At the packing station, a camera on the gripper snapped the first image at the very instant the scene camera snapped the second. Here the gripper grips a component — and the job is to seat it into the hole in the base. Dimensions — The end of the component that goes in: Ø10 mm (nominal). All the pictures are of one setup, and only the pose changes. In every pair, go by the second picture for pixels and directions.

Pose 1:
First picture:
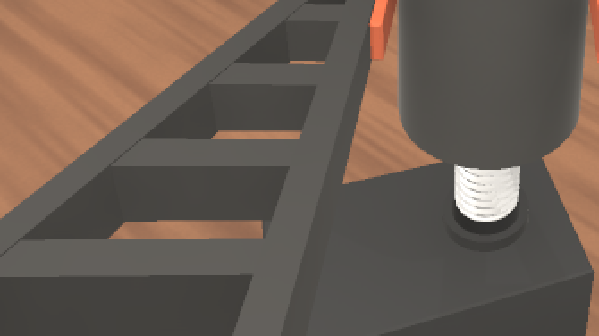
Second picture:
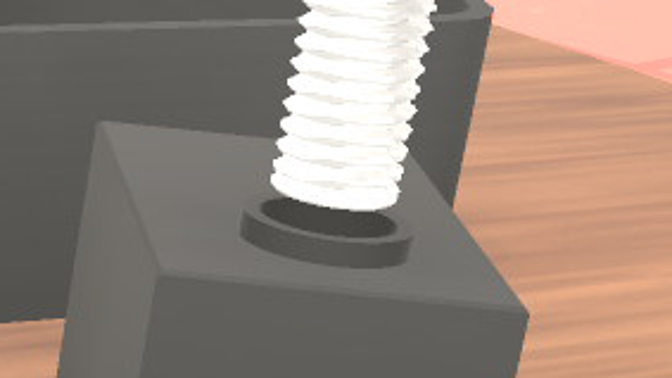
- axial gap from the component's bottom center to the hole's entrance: 2 mm

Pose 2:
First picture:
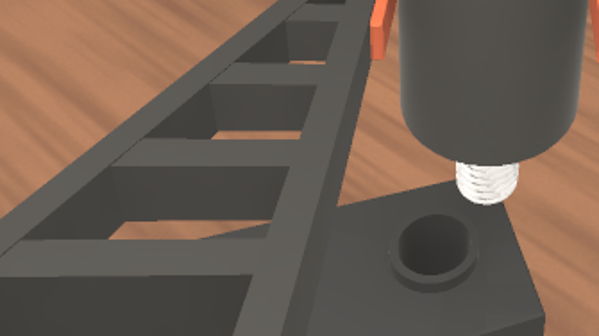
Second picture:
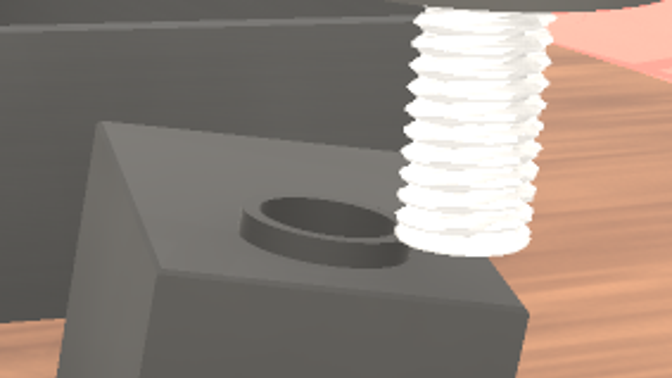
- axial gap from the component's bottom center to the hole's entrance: 2 mm
